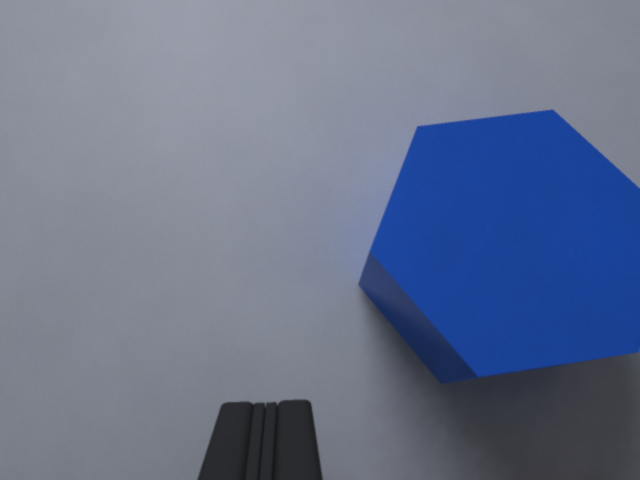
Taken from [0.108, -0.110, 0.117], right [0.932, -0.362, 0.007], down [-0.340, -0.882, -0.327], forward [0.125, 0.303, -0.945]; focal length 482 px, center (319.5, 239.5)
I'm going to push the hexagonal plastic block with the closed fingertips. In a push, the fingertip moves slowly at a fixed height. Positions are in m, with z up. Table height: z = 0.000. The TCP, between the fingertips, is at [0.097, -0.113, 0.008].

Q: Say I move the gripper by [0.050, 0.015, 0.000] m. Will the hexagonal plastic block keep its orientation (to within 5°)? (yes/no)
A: yes

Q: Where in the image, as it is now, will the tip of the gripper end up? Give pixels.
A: [451, 287]
